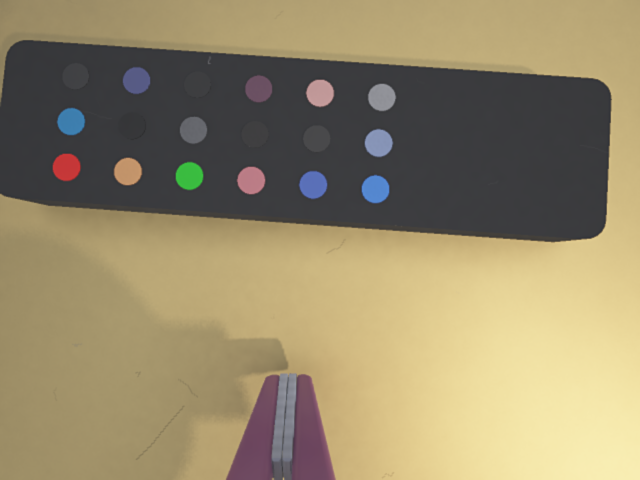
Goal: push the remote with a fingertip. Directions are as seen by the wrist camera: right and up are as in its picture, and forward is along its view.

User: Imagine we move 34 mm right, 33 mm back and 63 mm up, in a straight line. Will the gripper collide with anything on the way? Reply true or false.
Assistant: false
